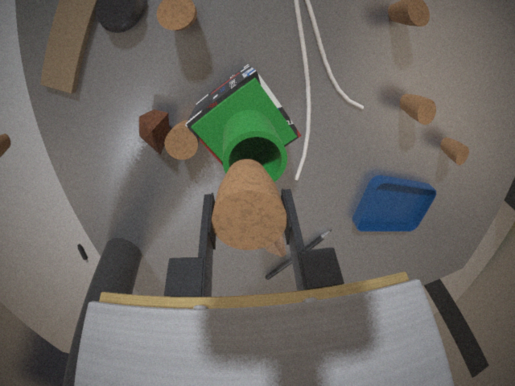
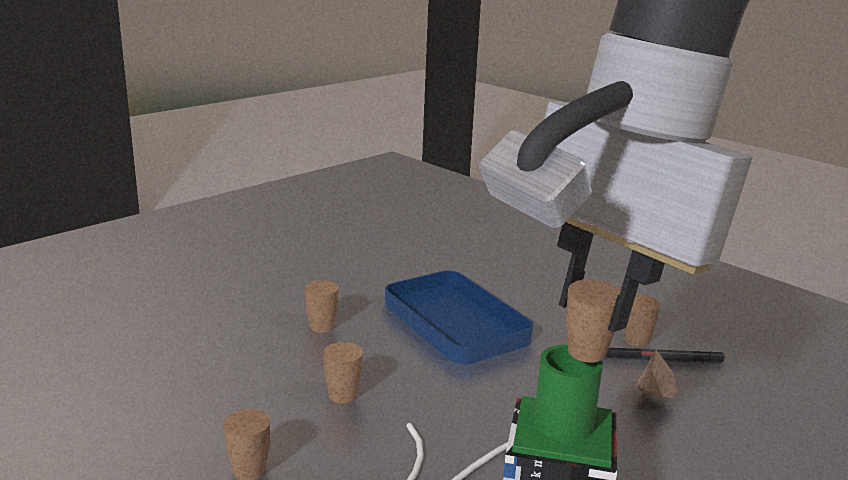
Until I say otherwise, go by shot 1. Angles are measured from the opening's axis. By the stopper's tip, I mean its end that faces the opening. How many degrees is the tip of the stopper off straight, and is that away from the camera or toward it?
3.3°, away from the camera
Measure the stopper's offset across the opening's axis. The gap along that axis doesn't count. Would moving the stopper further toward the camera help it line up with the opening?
Yes
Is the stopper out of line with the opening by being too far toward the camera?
No
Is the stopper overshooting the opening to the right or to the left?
left
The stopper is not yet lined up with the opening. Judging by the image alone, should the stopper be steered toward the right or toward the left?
Toward the right
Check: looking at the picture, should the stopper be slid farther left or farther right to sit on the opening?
Farther right
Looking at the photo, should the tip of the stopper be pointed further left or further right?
It should be pointed further left.
